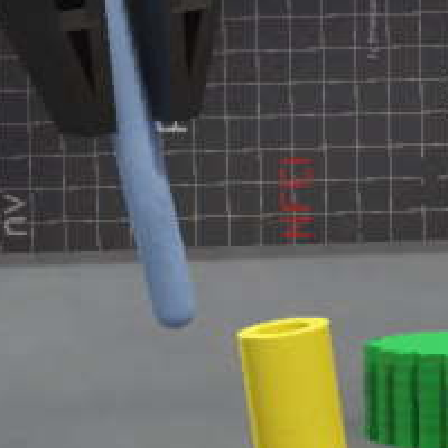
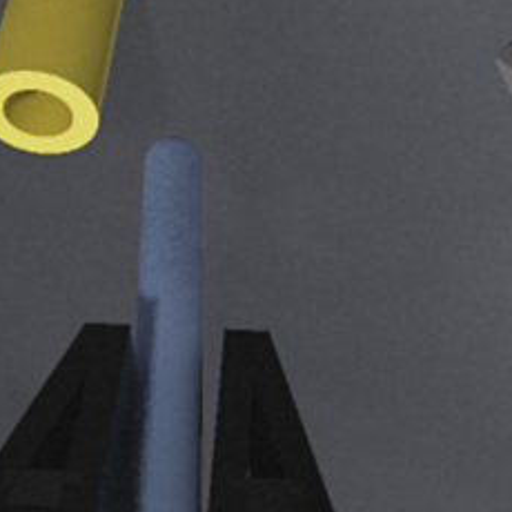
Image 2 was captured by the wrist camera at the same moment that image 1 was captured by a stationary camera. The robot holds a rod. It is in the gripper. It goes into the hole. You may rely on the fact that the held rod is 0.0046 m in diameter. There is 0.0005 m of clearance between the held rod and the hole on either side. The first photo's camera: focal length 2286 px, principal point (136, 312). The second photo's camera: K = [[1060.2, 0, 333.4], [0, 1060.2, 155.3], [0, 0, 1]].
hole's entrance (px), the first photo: (282, 328)
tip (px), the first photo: (179, 327)
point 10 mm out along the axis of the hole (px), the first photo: (268, 234)
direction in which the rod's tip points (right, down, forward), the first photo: [0.23, 0.96, 0.18]
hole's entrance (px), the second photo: (38, 113)
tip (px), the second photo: (174, 144)
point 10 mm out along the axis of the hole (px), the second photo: (13, 211)
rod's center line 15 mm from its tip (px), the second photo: (170, 302)
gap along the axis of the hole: 2.3 mm
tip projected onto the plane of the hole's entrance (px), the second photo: (177, 122)
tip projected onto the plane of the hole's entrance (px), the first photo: (182, 349)

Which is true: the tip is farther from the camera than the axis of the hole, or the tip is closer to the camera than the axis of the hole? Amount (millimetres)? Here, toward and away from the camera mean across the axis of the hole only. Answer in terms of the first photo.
3.5 mm closer

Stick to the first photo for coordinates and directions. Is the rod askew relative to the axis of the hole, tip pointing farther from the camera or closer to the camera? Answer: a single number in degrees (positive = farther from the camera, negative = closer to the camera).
+2

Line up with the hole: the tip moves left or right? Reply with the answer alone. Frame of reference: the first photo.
right

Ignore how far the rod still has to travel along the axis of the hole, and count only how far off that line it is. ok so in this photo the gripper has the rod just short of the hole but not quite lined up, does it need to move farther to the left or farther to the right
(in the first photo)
farther to the right

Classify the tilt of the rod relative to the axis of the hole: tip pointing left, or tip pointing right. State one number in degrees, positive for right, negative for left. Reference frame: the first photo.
+4

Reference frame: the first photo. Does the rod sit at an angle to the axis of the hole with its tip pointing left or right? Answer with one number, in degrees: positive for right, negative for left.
+4
